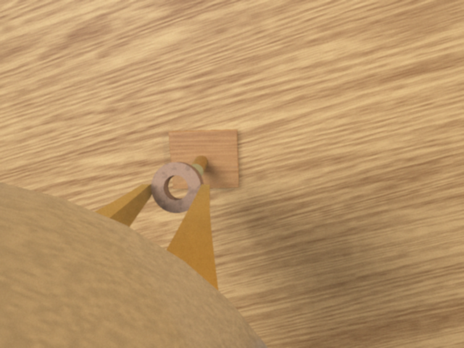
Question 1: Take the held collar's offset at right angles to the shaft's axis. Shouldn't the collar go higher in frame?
No
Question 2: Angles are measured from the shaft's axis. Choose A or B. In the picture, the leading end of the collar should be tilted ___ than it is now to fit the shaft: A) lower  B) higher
B
